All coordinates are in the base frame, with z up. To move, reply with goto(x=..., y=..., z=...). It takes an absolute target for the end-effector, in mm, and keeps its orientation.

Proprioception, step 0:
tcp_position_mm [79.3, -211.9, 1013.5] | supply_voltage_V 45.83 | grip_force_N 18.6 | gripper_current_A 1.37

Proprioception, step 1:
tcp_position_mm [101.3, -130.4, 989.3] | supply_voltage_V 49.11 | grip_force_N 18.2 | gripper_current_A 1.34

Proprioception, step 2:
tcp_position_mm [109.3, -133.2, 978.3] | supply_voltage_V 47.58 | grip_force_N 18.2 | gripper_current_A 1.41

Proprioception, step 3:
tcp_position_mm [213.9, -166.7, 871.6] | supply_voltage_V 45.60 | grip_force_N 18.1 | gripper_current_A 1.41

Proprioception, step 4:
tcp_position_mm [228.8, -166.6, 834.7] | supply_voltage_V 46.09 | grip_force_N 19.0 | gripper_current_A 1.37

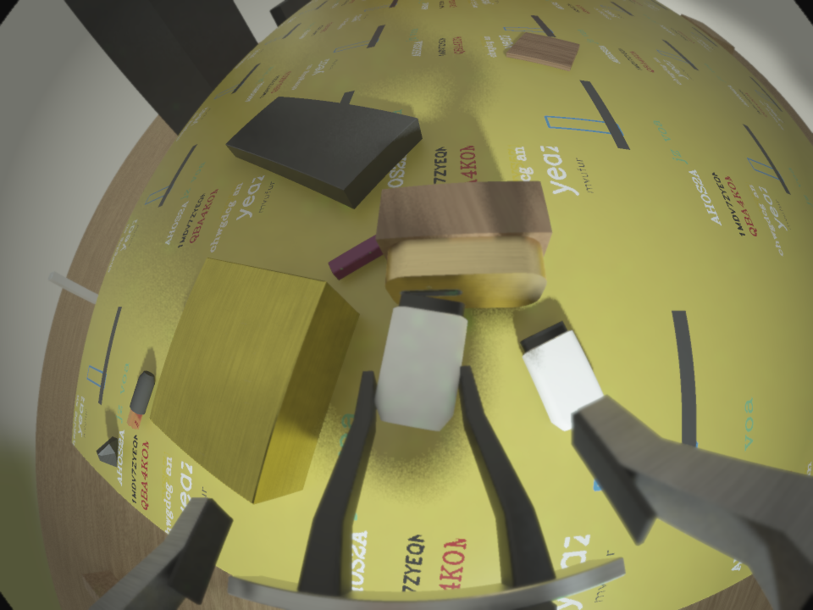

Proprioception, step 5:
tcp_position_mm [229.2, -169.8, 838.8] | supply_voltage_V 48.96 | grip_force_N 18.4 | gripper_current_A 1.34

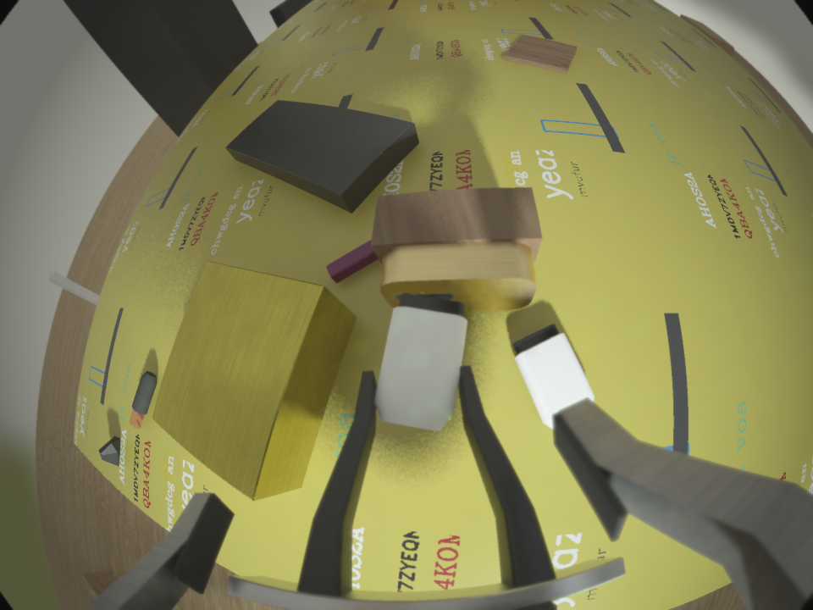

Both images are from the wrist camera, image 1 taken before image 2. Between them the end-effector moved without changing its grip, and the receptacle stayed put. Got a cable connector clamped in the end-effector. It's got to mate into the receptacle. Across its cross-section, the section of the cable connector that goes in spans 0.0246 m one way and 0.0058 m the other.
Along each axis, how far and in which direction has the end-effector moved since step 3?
[15.3, -3.1, -32.8]

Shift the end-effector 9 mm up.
goto(x=229.2, y=-169.8, z=847.8)
